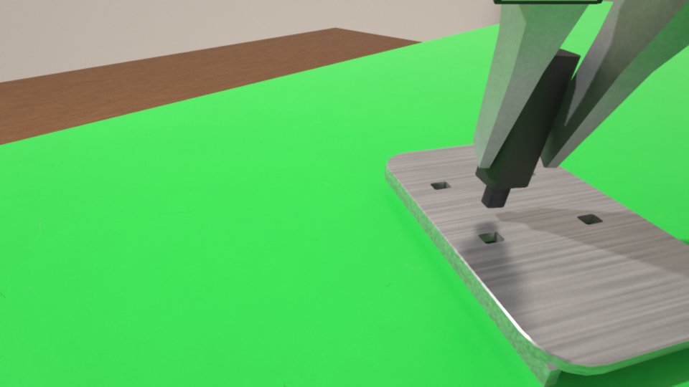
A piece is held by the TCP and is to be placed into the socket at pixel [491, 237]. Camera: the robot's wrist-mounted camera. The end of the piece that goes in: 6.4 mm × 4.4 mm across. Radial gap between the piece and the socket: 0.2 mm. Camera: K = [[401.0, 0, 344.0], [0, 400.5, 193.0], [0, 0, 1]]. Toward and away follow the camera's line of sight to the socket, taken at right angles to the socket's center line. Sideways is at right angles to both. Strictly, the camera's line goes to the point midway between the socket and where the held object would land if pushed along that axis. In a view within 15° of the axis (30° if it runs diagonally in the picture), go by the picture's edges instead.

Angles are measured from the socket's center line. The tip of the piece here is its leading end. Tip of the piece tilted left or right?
Left
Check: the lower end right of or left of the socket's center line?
Left
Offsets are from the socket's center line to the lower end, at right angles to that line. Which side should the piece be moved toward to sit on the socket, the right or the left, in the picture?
right
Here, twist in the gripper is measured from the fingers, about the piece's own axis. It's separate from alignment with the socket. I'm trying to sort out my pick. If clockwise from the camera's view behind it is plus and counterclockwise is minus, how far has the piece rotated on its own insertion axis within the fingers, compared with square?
-15.0°
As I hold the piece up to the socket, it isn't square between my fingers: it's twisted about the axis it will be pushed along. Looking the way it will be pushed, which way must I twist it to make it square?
Clockwise
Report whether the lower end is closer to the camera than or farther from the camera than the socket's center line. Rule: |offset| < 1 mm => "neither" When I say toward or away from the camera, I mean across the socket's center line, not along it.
Farther
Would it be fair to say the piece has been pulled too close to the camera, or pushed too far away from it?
pushed
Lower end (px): (492, 204)
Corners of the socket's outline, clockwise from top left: (477, 234), (496, 231), (506, 240), (486, 244)
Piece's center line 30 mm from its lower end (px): (525, 114)
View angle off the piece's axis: 61.8°
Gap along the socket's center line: 4.4 mm
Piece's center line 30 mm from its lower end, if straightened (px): (513, 113)
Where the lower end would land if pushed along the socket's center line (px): (489, 215)
